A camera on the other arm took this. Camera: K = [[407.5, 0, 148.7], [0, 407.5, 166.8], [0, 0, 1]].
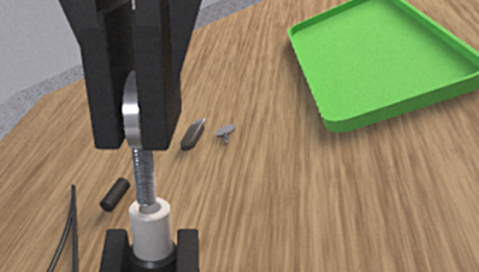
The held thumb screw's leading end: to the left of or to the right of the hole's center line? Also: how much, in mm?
0.5 mm left
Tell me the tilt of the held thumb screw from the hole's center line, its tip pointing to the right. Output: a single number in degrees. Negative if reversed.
0
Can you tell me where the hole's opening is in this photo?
[149, 207]
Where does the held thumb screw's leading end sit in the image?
[146, 201]
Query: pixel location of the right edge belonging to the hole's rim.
[160, 206]
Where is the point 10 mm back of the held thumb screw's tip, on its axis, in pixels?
[143, 164]
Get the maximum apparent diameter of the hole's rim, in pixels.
22
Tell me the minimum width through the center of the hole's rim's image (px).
13
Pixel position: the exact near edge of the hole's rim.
[149, 213]
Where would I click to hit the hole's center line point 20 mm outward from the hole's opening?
[142, 133]
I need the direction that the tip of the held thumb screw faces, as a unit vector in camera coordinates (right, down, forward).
[0.07, 0.88, 0.48]
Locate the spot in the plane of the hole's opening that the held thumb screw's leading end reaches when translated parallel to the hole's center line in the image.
[147, 210]
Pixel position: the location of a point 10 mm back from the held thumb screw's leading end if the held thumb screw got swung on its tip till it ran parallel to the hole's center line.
[143, 164]
